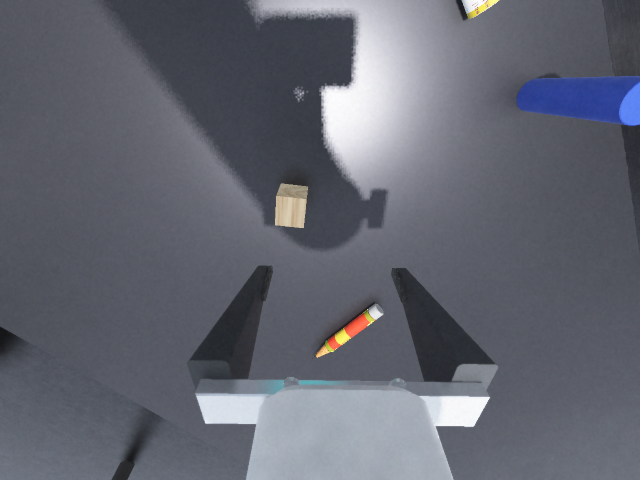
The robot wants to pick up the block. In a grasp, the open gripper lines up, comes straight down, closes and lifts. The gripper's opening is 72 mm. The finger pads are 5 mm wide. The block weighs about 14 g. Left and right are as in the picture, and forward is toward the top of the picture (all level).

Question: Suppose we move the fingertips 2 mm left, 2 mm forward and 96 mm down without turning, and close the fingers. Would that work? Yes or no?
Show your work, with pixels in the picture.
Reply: Open fingertips: (286, 204) and (365, 206)
Their height above the table: 19 mm
Way in: a finger hits the block at (284, 213).
Answer: No

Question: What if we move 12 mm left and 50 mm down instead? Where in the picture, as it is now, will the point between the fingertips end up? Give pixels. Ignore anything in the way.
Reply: (313, 231)

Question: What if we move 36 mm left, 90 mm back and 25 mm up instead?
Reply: (279, 397)

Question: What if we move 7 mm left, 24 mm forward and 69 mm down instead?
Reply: (319, 193)

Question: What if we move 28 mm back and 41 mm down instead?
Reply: (329, 268)

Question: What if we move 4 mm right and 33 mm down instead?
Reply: (335, 242)

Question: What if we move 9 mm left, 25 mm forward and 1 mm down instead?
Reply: (317, 231)

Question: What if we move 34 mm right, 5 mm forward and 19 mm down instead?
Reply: (383, 247)

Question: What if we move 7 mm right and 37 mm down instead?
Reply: (339, 239)
